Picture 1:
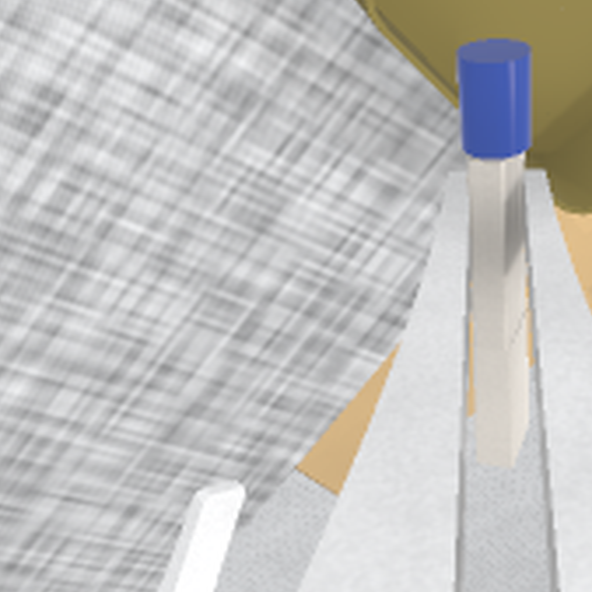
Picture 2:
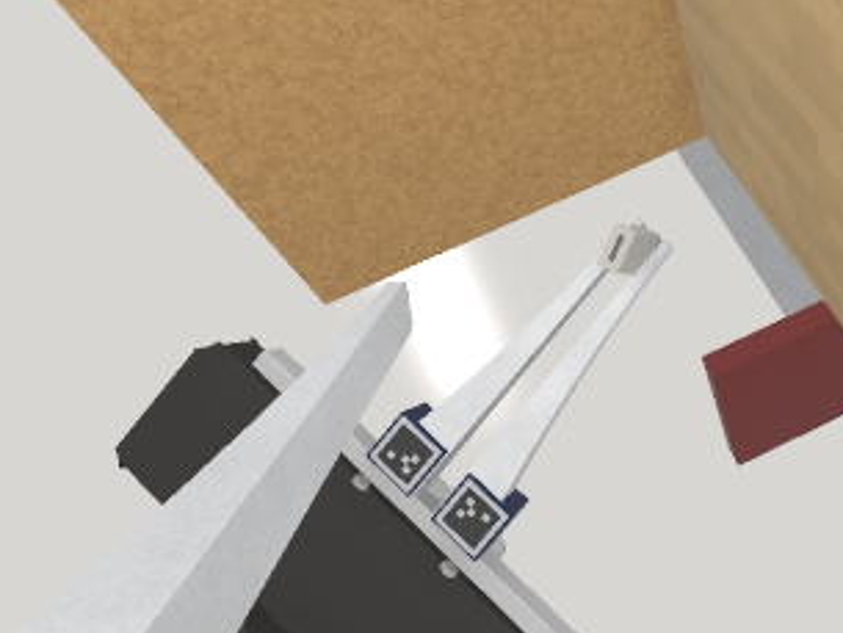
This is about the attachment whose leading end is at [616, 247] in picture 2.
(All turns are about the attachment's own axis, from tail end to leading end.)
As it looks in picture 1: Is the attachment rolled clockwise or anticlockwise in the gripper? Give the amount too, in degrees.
14.7 degrees clockwise

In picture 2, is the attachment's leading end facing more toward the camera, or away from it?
Toward
